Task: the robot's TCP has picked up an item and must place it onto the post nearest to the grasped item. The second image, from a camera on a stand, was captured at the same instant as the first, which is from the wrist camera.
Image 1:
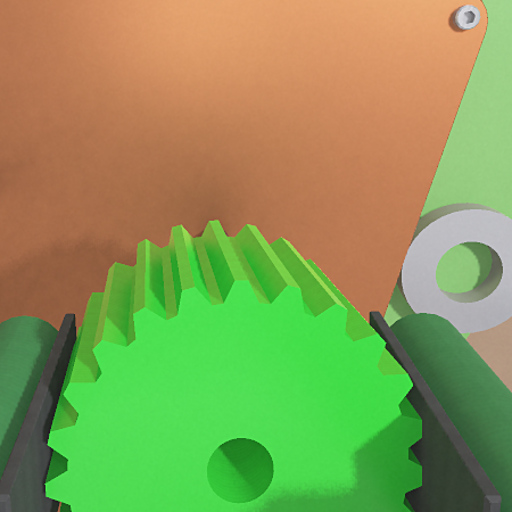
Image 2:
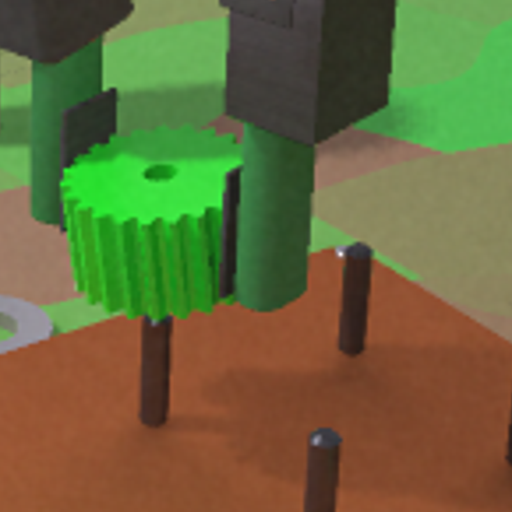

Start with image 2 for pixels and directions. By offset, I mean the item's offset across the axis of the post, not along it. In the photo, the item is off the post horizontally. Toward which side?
The right side
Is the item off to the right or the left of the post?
It's off to the right.
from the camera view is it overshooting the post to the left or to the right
to the right
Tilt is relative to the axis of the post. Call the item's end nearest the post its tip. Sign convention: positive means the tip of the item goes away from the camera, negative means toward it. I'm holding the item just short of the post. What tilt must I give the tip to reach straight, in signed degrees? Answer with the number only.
-3
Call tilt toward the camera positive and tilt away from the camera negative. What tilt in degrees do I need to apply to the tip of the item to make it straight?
+3°
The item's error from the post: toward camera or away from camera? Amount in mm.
Toward camera, 0.9 mm.
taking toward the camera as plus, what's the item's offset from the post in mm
+0.9 mm
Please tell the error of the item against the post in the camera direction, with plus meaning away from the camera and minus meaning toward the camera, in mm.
-0.9 mm
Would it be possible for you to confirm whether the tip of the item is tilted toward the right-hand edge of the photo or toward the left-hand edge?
It is tilted toward the right-hand edge.
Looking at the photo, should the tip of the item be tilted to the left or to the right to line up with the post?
To the left.
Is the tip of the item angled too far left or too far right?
Too far right
